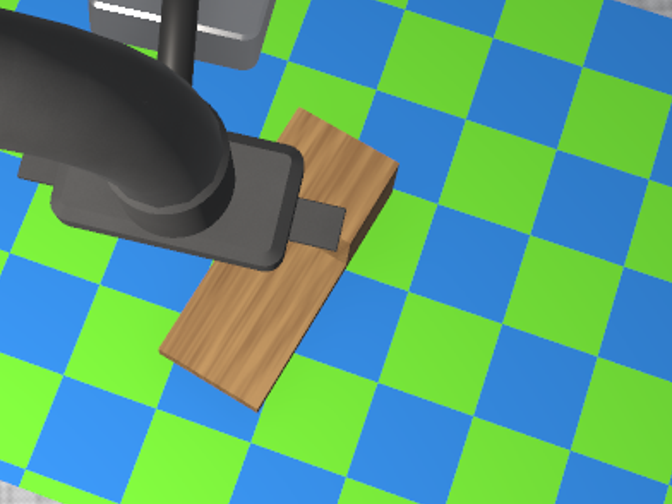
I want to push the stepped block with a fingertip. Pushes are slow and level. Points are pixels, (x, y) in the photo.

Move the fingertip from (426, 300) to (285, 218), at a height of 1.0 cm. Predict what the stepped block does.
It slides along with almost no turn.
